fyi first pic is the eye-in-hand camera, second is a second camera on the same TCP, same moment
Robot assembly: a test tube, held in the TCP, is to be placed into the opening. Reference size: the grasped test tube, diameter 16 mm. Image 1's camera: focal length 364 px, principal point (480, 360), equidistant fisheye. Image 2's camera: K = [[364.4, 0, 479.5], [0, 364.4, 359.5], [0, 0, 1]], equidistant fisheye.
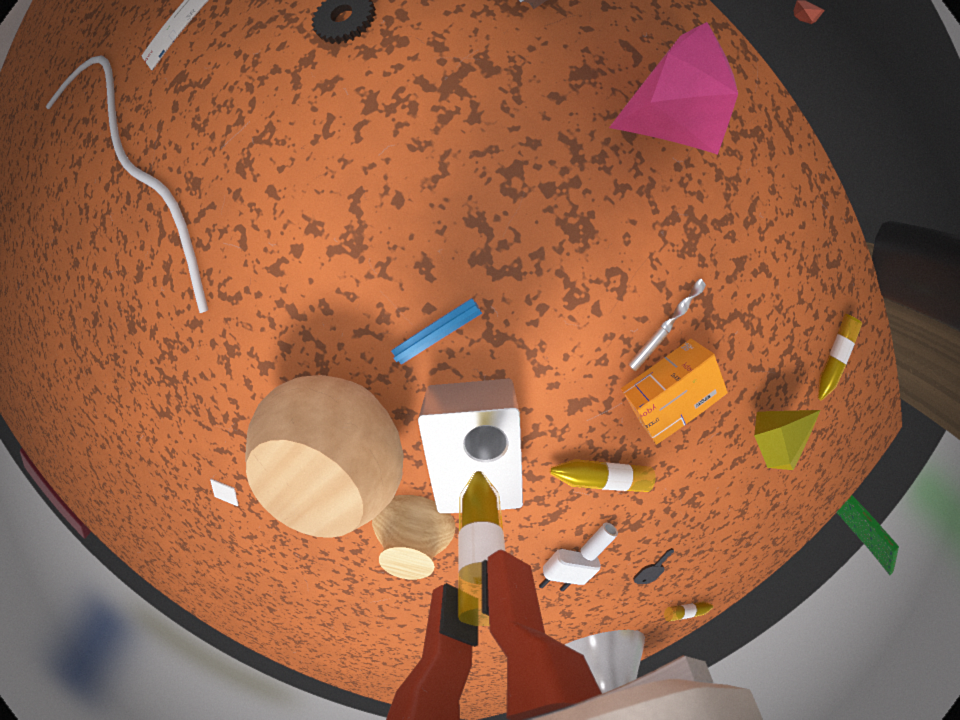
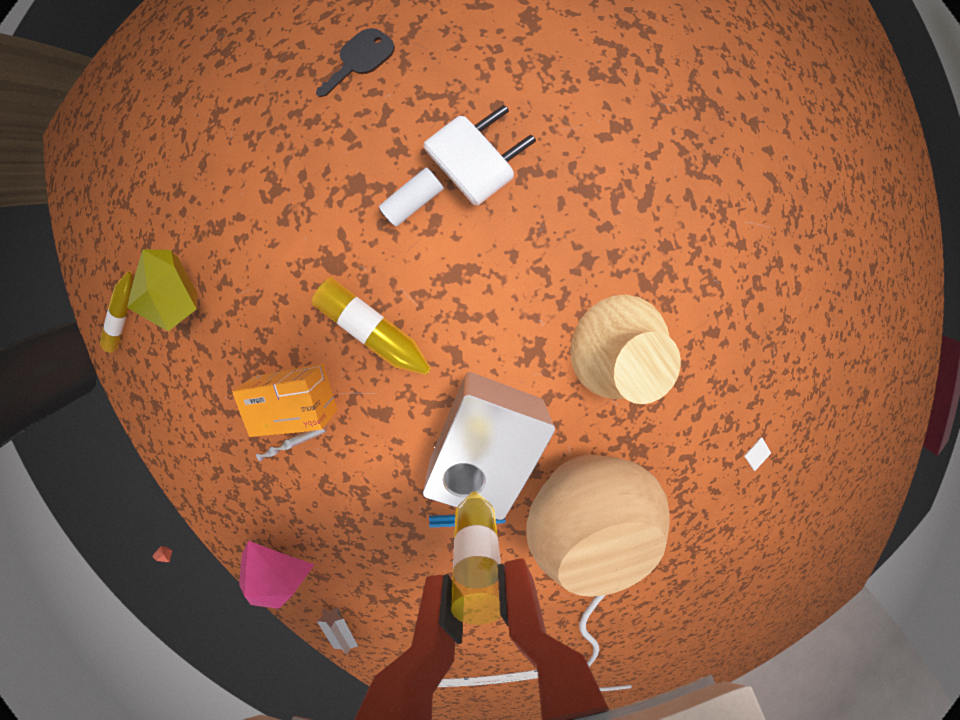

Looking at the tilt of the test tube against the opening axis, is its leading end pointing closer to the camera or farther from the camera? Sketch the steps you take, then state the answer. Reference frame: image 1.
If it were straight, the test tube would be seen about 39° from end-on
It's seen about 45° from end-on
Its tail end leans 45 - 39 = 6° farther from the camera, so its leading end points closer to the camera
Answer: closer
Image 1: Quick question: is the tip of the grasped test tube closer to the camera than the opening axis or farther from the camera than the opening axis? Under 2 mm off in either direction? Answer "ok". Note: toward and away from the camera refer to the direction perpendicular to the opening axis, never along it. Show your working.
Image 1: leading end at (478, 472), opening at (485, 444)
Image 2: leading end at (474, 495), opening at (464, 480)
Let g be the gap along the axis, d the offset away from image 1's camera, and s the offset to the right in image 1
s ≈ -3.5 mm
In image 1 it looks 11.7 mm out along the axis: 0.57 g + 0.82 d + 0.02 s = 11.7
In image 2 it looks 6.2 mm out along the axis: 0.6 g - 0.74 d - 0.31 s = 6.2
Solving: g = 14.1 mm, d = 4.5 mm
Answer: farther
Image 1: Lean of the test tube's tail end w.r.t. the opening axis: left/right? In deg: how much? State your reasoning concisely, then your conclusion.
Leading end at (478, 472)
50 mm back along its center line: (483, 575)
If it were straight, that would be at (479, 567)
The difference has a component of 3.6 px right
At about 3.1 px/mm, that's 3.6 / 3.1 = 1.2 mm
Its tail end leans asin(1.2 / 50) = 1° that way, so its leading end points left
Answer: 1° right
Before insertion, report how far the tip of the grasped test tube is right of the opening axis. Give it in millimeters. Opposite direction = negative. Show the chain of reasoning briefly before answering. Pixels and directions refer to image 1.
Leading end at (478, 472), opening at (485, 444)
Gap along the axis ≈ 14.1 mm
Pushed straight in, it lands at (478, 452)
Its miss has a component of 7.7 px left
Scale that way ≈ 2.21 px/mm
Offset = 7.7 / 2.21 = 3.5 mm
Answer: -3.5
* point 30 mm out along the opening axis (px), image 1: (487, 489)
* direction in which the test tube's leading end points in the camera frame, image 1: [-0.03, -0.46, 0.89]
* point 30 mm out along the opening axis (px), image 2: (461, 522)
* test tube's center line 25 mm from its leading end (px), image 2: (475, 529)
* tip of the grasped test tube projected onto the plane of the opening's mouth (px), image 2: (474, 476)
